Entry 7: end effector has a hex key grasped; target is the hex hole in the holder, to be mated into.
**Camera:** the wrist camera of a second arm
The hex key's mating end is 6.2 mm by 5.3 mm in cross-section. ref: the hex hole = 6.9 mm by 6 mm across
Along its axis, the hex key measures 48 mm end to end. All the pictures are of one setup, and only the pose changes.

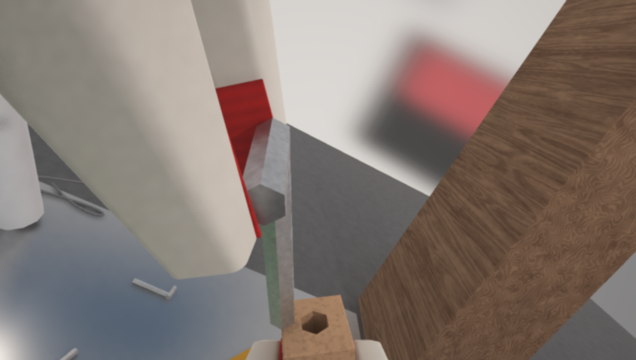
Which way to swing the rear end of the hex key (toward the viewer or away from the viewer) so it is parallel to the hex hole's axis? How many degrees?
away, 10°

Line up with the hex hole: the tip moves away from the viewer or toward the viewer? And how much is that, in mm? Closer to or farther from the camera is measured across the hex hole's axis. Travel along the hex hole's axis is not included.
toward, 1.4 mm
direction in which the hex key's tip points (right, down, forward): [-0.02, 0.83, 0.55]

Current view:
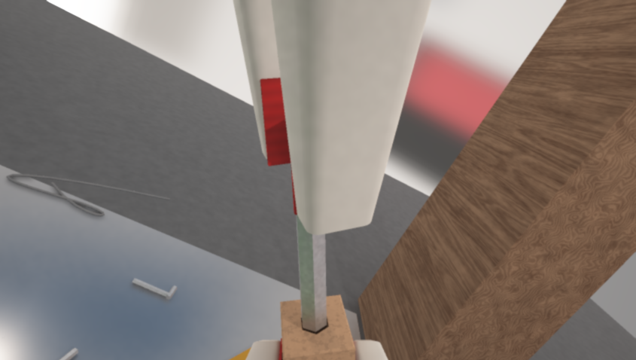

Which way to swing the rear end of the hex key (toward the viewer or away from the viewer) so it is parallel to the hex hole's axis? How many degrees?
0°

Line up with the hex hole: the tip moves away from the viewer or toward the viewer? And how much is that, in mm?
away, 0.1 mm
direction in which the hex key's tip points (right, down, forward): [0.02, 0.92, 0.40]

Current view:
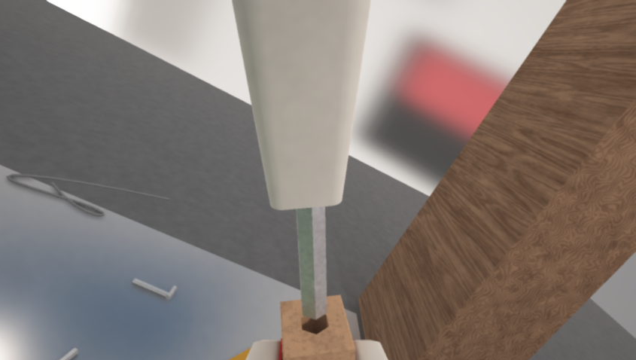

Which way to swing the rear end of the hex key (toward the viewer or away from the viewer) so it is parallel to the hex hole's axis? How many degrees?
0°

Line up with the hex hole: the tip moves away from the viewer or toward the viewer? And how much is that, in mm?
0.0 mm
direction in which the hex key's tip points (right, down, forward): [0.03, 0.92, 0.40]

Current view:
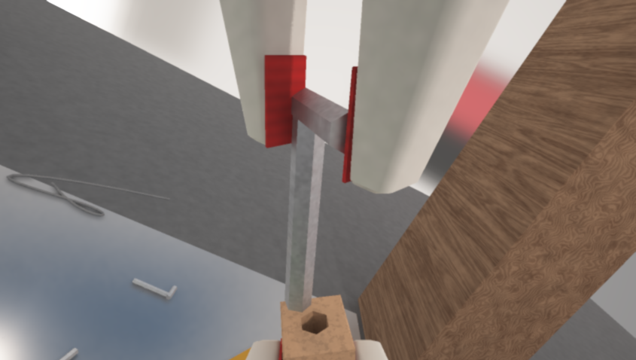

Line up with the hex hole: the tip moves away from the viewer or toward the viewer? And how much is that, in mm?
toward, 2.3 mm
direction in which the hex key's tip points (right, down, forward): [-0.07, 0.91, 0.40]

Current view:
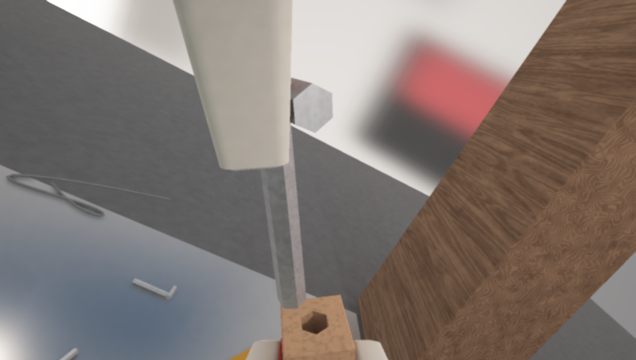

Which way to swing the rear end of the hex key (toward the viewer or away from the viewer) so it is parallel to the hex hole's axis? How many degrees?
away, 1°

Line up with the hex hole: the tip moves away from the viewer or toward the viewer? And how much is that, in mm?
away, 0.4 mm
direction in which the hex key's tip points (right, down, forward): [0.05, 0.90, 0.43]

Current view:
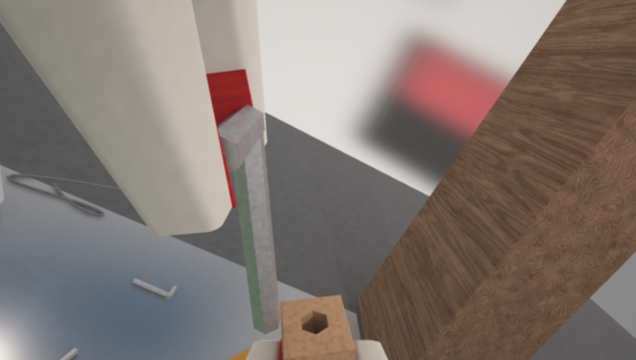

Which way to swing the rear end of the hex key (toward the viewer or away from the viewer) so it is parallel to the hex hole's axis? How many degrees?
0°

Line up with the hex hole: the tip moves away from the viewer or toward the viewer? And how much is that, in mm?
away, 0.3 mm
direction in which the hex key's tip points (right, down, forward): [0.03, 0.92, 0.40]
